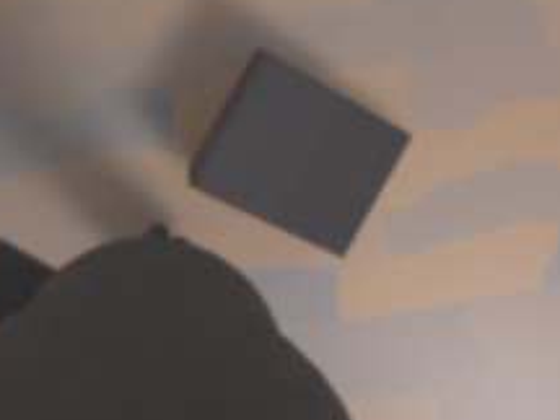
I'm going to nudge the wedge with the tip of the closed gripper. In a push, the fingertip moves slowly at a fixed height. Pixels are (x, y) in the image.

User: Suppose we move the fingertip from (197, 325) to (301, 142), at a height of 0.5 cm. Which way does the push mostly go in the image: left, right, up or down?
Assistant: up

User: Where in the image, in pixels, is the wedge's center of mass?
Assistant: (281, 143)

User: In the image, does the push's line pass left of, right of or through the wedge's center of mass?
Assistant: Right of it

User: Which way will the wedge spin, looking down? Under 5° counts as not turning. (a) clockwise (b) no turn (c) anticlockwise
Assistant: c
